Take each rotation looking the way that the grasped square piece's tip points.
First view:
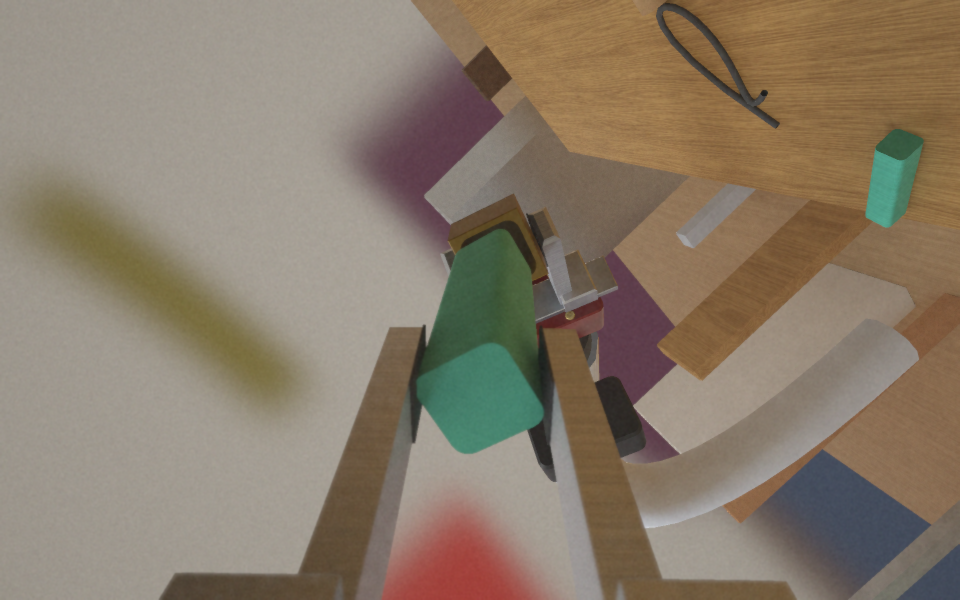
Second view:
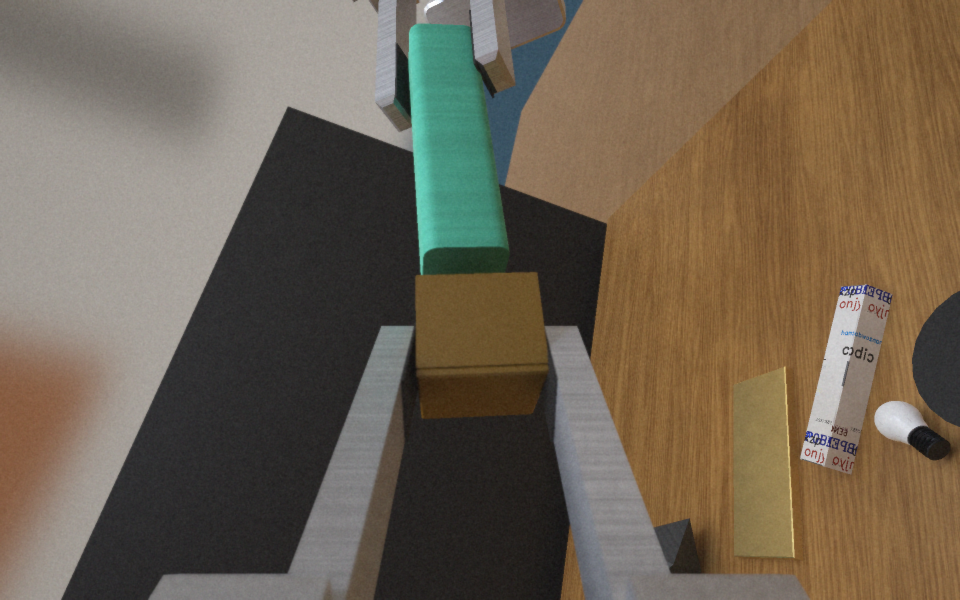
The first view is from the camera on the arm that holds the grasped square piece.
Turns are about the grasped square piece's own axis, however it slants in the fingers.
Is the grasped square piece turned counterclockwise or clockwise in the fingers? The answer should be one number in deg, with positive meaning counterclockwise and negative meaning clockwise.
31
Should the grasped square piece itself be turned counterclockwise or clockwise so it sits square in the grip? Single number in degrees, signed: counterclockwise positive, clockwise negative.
-31
